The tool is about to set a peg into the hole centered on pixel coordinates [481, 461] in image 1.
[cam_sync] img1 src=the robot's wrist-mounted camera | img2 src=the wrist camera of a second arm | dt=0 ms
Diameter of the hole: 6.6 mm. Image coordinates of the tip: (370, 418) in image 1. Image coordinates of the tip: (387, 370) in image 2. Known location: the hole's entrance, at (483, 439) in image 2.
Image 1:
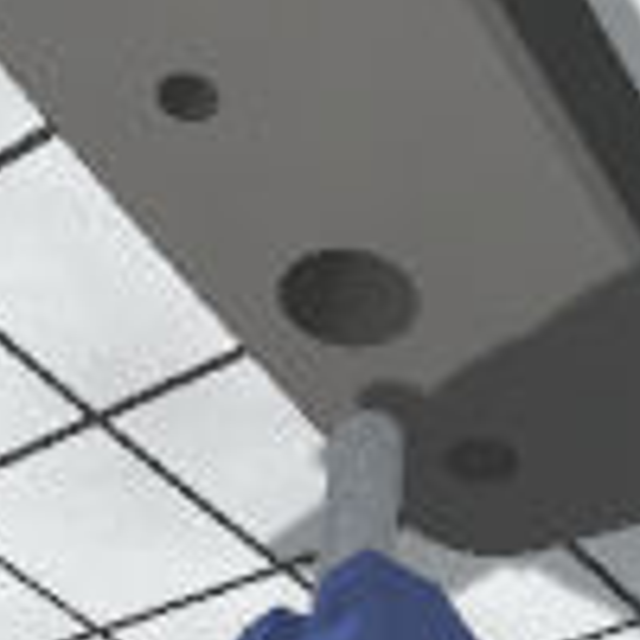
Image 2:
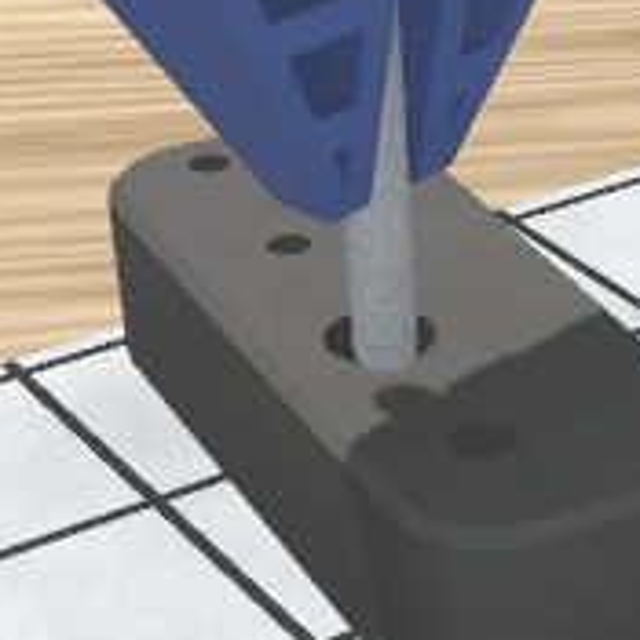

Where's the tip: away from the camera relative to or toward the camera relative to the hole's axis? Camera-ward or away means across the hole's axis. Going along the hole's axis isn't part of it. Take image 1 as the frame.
Toward

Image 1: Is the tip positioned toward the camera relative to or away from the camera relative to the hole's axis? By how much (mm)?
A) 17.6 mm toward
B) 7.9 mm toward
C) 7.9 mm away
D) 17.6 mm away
B
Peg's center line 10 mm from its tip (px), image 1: (360, 514)
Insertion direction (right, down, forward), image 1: [0.00, -0.67, 0.74]
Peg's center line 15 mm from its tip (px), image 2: (378, 228)
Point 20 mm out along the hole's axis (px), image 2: (474, 247)
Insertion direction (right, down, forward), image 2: [-0.02, 0.84, 0.54]
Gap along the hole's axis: 2.6 mm
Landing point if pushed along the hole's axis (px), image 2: (389, 394)
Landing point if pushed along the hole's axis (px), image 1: (373, 394)
